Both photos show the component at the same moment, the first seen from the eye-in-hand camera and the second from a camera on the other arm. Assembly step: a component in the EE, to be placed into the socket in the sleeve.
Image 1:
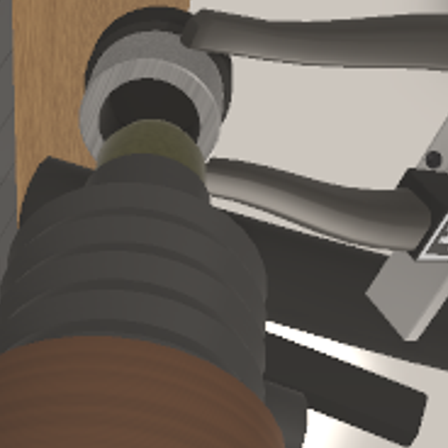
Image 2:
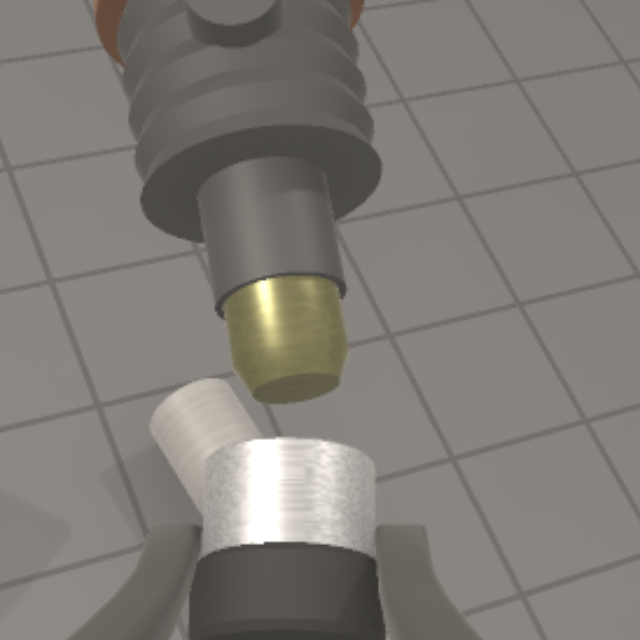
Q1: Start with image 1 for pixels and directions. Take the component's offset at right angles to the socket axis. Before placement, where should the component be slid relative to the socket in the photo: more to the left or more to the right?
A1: It should be slid more to the left.
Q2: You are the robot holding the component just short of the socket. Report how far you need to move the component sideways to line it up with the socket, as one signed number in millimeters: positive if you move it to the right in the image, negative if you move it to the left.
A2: -1.7 mm
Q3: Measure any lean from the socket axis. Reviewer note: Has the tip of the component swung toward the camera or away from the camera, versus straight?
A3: The tip has swung 10° toward the camera.
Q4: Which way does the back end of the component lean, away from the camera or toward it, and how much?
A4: Away from the camera, 10 degrees.
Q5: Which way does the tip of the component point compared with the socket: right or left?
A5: Left
